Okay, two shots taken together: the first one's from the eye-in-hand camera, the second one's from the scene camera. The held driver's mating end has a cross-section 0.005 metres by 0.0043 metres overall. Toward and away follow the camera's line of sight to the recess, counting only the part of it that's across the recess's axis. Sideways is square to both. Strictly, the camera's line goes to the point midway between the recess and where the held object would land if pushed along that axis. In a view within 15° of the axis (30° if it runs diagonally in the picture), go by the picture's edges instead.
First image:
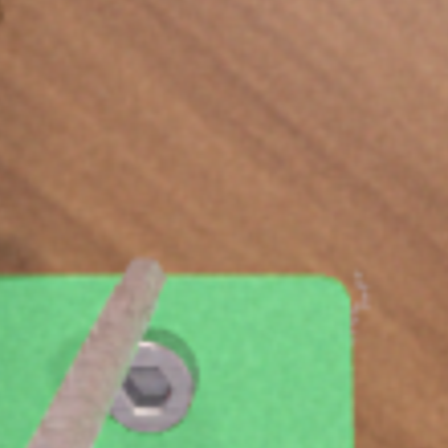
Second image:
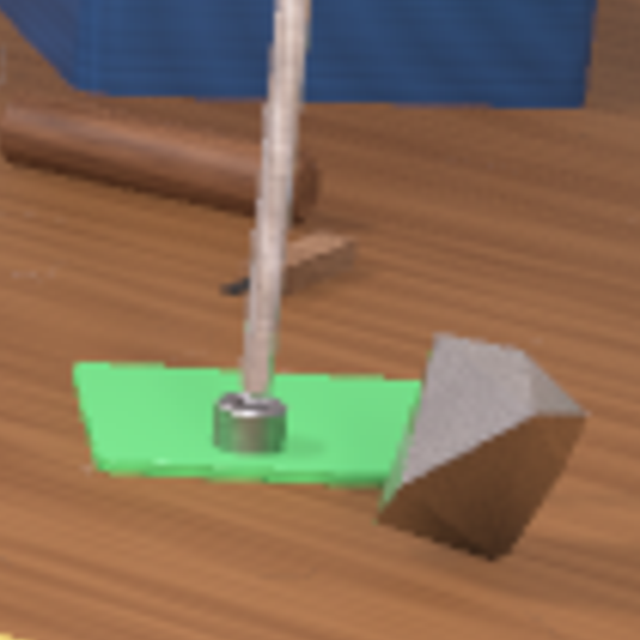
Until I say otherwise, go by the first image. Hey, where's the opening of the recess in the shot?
[145, 389]
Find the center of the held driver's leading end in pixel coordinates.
[145, 277]
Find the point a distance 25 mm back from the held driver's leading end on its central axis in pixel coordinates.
[114, 340]
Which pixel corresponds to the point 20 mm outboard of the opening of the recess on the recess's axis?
[122, 444]
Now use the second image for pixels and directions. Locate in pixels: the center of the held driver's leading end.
[255, 391]
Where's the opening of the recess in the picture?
[251, 402]
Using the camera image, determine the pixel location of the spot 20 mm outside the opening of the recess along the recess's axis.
[264, 279]
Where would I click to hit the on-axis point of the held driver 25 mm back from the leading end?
[271, 232]
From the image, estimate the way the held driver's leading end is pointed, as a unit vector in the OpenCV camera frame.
[-0.09, 0.96, 0.27]
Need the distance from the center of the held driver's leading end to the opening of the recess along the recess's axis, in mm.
6.5
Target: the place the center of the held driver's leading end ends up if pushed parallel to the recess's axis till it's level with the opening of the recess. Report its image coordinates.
[251, 431]
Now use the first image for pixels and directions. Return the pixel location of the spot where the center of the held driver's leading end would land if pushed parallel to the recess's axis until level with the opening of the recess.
[152, 263]
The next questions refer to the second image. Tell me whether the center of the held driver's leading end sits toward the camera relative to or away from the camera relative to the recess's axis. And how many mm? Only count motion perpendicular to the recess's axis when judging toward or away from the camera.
15.1 mm toward
